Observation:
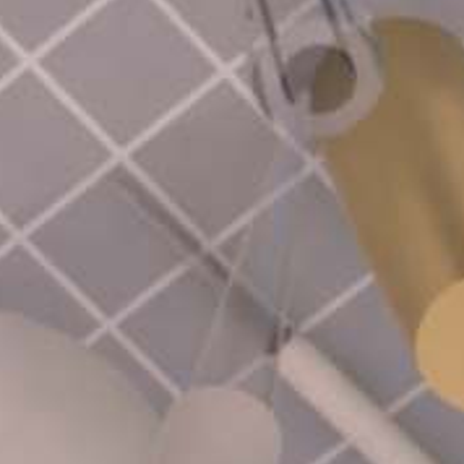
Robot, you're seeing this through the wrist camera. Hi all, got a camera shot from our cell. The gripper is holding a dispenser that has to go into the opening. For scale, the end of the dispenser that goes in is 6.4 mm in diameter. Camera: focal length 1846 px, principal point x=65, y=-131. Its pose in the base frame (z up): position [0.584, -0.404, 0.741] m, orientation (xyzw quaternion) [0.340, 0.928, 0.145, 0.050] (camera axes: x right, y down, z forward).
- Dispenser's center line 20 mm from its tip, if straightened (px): x=335, y=200

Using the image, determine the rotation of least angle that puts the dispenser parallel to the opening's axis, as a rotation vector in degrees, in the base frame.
[-4, -15, 0]
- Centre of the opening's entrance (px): x=319, y=79
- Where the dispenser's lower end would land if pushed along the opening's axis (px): x=299, y=80
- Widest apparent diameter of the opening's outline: 77 px
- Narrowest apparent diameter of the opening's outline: 69 px

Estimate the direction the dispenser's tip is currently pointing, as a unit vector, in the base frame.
[-0.26, 0.07, -0.96]

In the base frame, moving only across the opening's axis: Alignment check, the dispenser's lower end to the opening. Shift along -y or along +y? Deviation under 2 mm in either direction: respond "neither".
neither
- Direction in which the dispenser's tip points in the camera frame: [0.24, -0.40, 0.88]

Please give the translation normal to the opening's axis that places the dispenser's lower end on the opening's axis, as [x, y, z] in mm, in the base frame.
[-1.5, 1.1, 0.0]
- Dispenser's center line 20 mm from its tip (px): x=273, y=222

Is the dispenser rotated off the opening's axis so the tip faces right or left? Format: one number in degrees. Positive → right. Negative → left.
+15
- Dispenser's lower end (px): x=304, y=96

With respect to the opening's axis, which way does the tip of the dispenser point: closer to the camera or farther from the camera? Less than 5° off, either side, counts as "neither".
neither

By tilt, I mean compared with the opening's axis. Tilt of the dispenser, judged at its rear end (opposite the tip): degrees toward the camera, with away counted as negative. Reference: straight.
-2°
